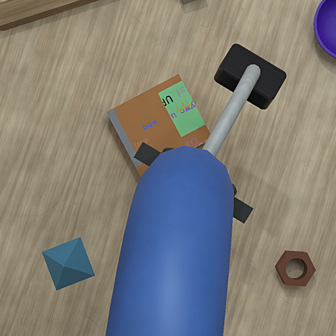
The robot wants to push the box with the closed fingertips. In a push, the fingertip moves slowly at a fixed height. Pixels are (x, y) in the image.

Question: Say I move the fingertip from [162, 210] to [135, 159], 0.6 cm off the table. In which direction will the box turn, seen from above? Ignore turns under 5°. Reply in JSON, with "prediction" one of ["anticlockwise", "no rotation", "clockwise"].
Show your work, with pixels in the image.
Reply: In the image, it goes mostly up.
The center of mass is at [159, 126].
The push's line passes left of the center of mass.
Pushing up, left of the center of mass, turns it clockwise.
Answer: {"prediction": "clockwise"}
